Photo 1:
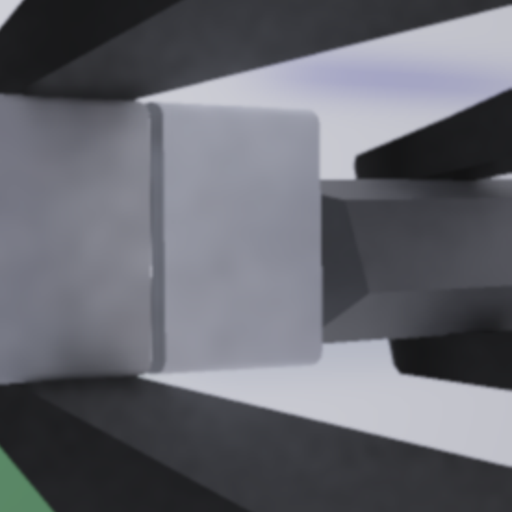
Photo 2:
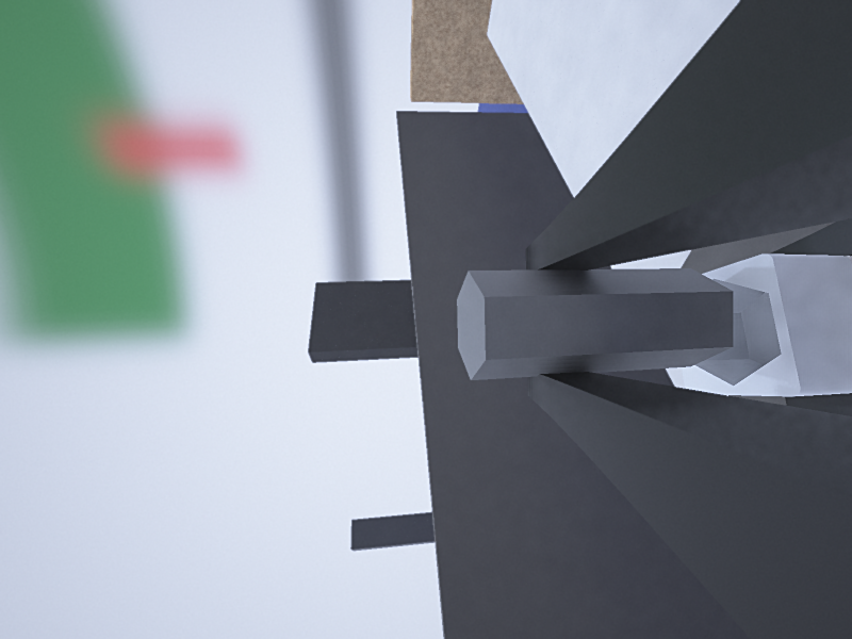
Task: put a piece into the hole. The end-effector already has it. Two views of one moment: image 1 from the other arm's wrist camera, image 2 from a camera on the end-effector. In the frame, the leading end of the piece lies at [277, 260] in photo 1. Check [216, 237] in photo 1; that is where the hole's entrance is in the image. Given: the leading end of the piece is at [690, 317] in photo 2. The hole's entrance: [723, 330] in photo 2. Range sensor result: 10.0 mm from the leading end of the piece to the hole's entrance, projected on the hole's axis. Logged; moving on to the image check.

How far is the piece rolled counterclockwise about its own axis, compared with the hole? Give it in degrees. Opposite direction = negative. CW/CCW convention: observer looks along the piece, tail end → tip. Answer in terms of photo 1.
-12
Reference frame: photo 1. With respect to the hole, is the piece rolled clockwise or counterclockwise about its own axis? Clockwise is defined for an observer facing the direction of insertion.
clockwise
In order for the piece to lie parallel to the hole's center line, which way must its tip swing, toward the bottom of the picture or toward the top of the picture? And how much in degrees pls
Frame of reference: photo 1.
up, 1 deg
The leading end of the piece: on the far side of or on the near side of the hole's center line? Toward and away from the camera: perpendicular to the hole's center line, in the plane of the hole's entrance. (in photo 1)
near side
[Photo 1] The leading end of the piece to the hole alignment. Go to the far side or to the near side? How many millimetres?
far side, 0.7 mm
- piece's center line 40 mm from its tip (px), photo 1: [475, 252]
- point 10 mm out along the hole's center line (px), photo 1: [272, 237]
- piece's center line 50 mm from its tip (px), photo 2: [504, 324]
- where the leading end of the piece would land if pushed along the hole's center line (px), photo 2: [723, 317]
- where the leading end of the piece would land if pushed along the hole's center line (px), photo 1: [221, 261]
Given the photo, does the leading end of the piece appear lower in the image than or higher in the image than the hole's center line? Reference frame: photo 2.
higher
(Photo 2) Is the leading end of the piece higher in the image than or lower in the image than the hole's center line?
higher
